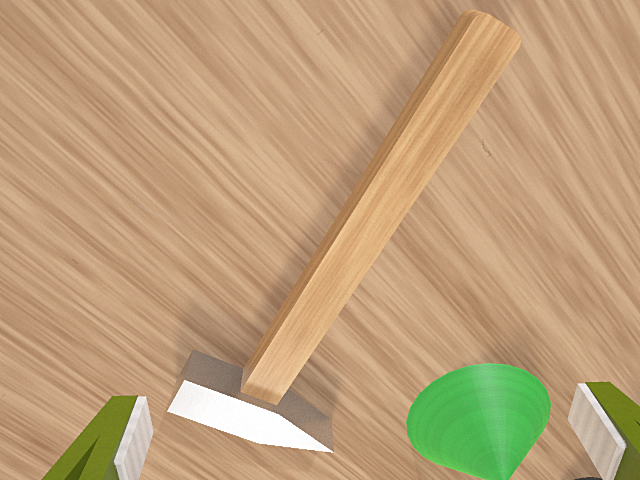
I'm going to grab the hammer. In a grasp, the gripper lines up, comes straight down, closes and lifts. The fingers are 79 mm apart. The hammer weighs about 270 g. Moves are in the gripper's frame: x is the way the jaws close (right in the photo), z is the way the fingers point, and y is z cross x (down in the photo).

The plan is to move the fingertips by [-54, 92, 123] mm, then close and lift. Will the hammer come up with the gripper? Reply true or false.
false
